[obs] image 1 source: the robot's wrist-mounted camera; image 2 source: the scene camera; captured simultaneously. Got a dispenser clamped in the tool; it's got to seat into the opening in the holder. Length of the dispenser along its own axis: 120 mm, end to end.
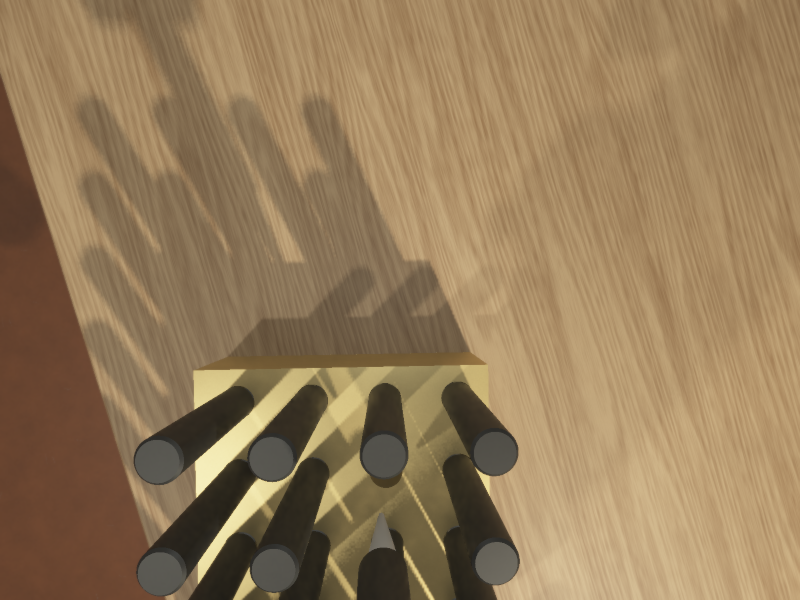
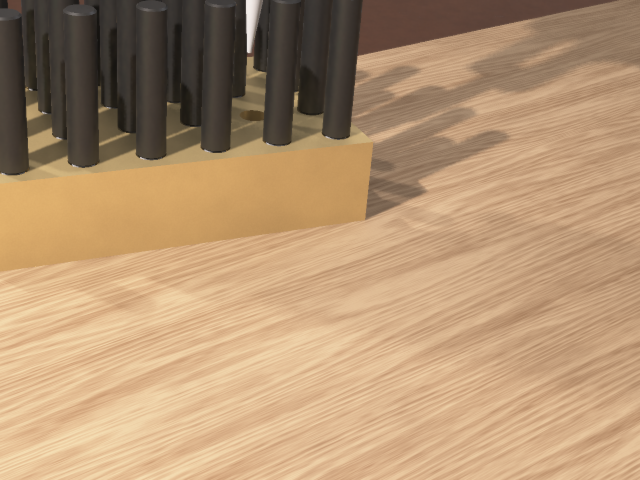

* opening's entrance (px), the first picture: (386, 471)
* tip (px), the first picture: (381, 515)
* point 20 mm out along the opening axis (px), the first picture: (386, 488)
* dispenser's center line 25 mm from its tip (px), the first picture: (382, 546)
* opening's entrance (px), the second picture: (253, 115)
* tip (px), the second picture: (249, 52)
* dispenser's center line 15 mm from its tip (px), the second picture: (251, 26)
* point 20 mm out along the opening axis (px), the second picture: (255, 82)
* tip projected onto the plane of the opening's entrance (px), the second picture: (246, 114)
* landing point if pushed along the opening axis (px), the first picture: (382, 479)

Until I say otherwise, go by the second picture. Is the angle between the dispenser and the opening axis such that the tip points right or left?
left

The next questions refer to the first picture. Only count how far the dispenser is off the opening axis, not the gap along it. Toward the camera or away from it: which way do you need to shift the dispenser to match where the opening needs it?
Toward

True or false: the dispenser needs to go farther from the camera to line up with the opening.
False

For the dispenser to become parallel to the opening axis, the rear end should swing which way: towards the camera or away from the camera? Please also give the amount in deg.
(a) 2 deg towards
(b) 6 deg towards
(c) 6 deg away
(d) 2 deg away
d

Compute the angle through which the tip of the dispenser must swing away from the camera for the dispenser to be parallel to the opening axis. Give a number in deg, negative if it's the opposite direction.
-2
